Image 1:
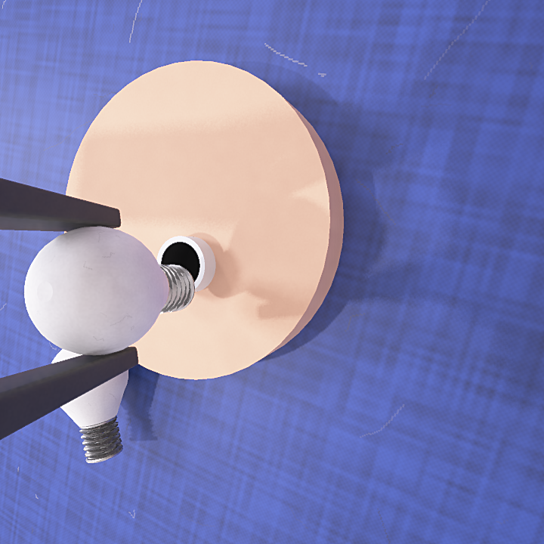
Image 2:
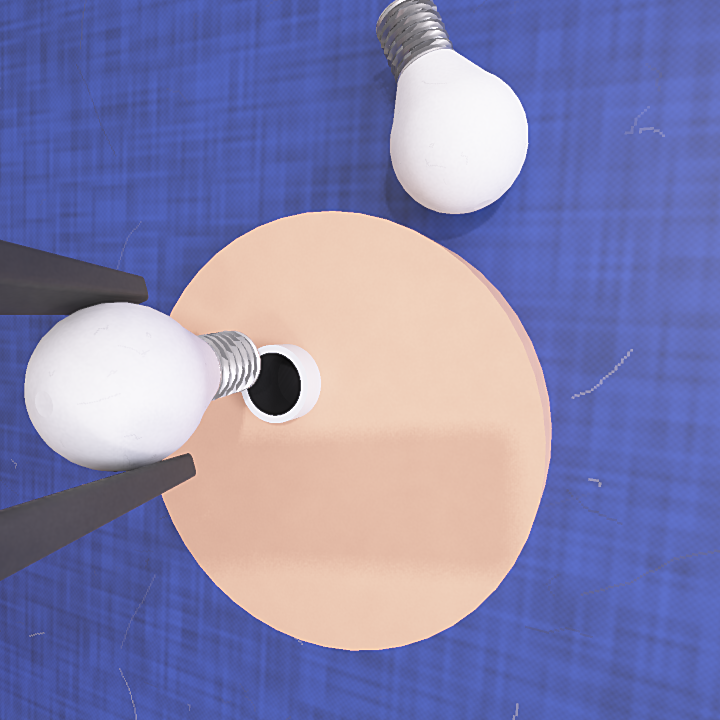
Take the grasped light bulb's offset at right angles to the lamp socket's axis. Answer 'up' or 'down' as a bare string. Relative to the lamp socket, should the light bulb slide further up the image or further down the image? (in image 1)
up
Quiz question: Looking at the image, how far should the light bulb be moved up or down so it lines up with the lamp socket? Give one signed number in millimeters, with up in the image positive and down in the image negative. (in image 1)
+8.4 mm
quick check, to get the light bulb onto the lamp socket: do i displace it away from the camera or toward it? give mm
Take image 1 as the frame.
away from the camera, 3.5 mm
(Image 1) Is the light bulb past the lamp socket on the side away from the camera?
No
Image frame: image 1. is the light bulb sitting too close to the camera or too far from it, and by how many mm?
too close to the camera, 3.5 mm
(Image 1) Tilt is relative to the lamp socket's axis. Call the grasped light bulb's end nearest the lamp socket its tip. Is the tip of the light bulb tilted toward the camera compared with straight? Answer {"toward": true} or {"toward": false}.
{"toward": false}
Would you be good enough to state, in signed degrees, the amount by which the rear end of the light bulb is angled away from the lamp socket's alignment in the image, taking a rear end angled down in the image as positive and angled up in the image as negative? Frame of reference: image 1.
-4°
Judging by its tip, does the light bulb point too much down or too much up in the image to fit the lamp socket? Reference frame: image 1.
down
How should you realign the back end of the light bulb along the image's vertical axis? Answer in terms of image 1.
Tilt it down
